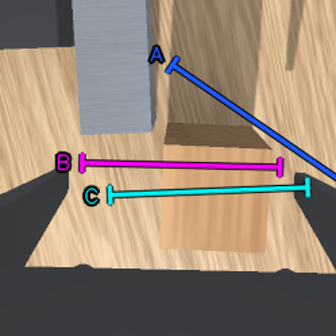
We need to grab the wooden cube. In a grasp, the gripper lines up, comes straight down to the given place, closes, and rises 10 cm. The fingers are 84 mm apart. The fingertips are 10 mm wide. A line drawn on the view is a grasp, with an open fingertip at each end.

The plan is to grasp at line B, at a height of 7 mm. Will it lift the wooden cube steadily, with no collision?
Yes.
